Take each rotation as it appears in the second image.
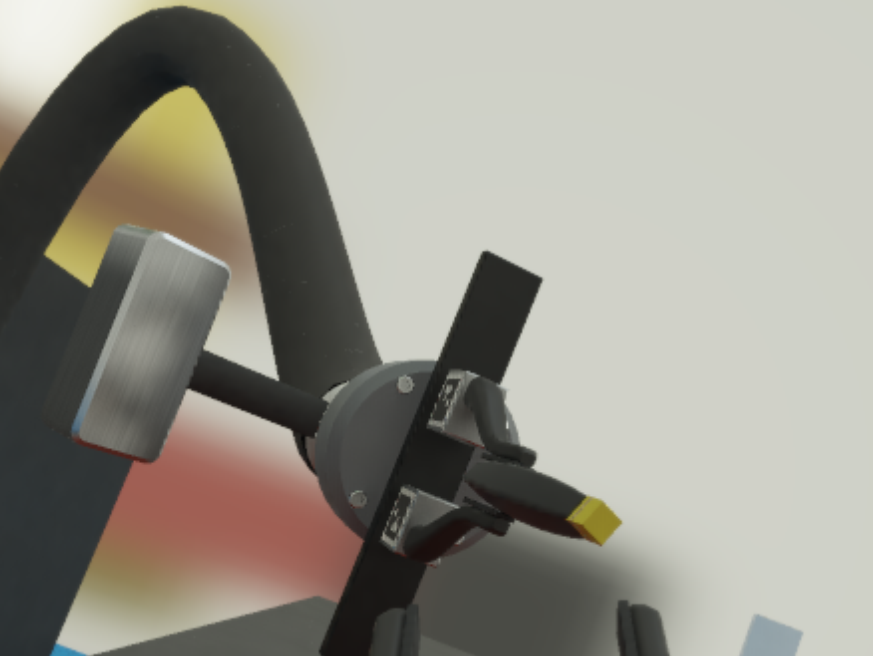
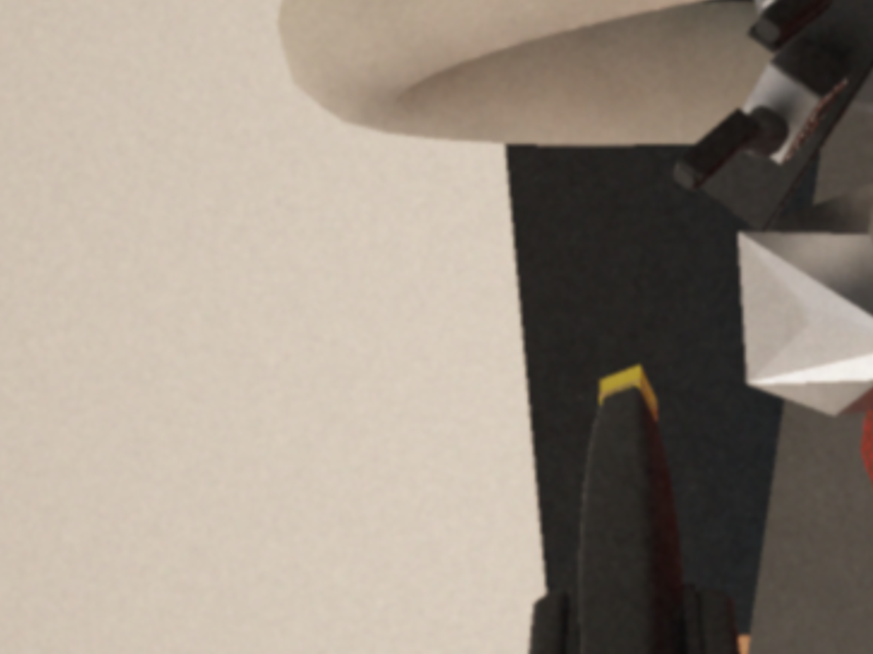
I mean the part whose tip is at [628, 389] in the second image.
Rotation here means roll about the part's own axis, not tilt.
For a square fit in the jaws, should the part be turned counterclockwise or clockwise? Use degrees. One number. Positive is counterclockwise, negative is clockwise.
-22
